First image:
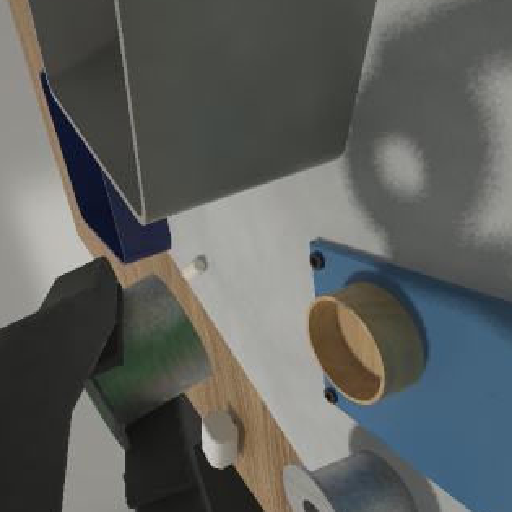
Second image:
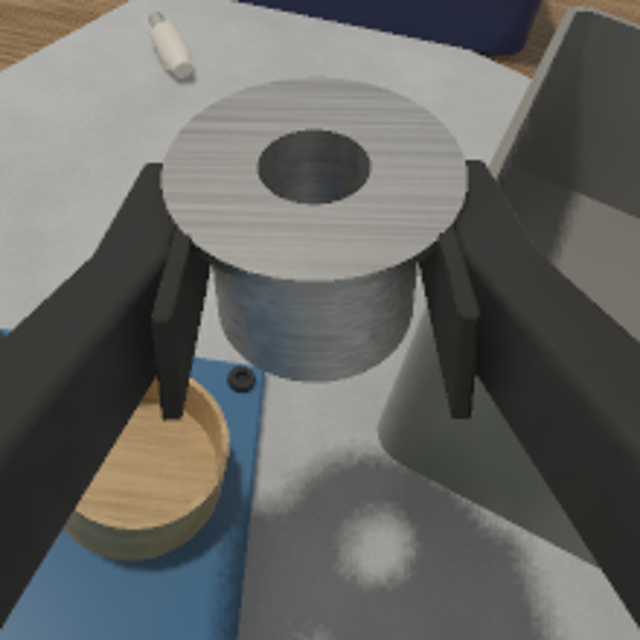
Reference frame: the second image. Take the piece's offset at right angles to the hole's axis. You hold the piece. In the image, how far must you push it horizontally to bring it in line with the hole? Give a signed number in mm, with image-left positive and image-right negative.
+27 mm
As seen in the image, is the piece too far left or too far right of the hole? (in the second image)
Too far right
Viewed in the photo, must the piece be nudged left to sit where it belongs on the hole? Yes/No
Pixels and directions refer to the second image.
Yes
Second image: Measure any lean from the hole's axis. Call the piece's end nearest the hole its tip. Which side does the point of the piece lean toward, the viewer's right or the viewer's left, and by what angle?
The viewer's right, 11°
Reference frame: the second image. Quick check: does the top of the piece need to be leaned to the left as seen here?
No.
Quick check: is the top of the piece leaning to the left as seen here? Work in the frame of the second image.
Yes.
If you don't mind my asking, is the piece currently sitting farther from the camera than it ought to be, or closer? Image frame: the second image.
farther
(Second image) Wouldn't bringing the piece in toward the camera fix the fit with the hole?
Yes
